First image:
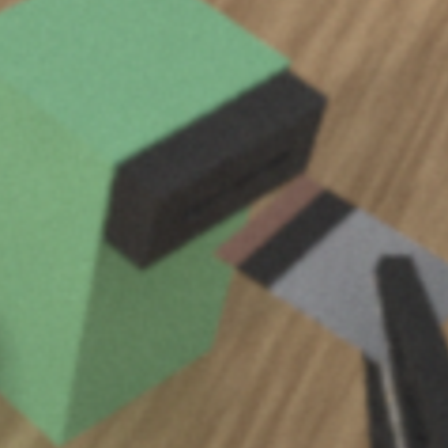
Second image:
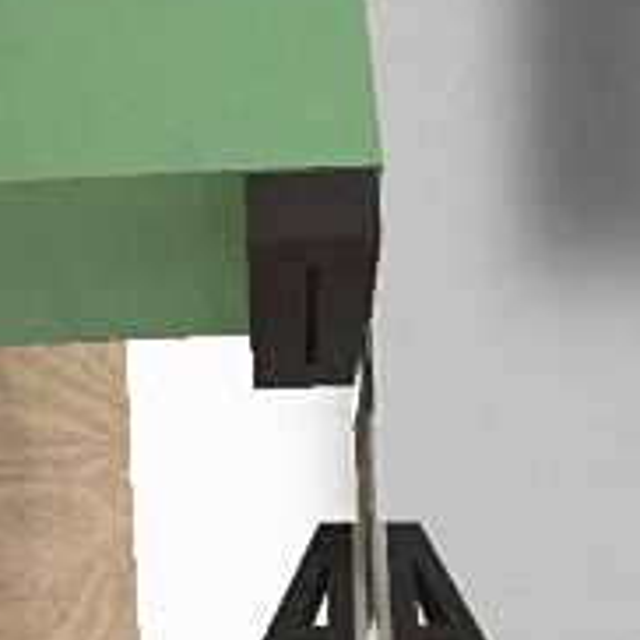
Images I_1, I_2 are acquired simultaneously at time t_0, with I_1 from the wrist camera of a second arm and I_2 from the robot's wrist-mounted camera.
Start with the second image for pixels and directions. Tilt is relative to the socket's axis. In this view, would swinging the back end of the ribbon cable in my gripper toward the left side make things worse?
Yes

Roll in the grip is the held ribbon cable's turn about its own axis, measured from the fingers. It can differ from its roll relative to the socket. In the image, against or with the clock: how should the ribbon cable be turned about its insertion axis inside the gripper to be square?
against the clock

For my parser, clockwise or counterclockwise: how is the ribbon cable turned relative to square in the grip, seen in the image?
clockwise

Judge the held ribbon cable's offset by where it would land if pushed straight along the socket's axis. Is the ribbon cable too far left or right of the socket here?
right

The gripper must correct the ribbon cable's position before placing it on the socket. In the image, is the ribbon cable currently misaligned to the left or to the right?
To the right

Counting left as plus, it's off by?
-5.8 mm

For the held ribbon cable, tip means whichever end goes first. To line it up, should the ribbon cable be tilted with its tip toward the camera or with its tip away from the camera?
Tilt it 8° with its tip away from the camera.

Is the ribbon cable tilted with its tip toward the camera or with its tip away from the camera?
It's tilted 8° with its tip toward the camera.

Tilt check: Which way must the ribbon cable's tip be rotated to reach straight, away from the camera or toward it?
The tip must be rotated 8° away from the camera.

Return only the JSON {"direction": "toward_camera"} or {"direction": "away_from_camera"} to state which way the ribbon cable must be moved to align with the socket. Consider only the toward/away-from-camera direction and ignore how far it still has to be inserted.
{"direction": "away_from_camera"}

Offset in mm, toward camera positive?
6.6 mm

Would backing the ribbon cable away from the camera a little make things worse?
No
